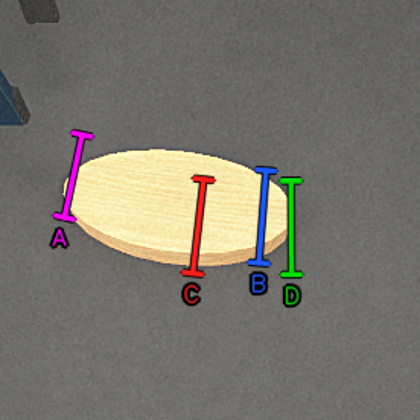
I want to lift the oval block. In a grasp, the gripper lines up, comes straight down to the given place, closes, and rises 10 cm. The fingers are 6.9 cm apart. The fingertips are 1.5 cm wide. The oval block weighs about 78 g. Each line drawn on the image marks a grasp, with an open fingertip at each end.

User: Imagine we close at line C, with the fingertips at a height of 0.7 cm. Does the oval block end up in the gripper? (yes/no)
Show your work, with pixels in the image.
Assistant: Open fingertips: (192, 273) and (203, 179)
Way in: a finger hits the oval block at (216, 164).
Answer: no
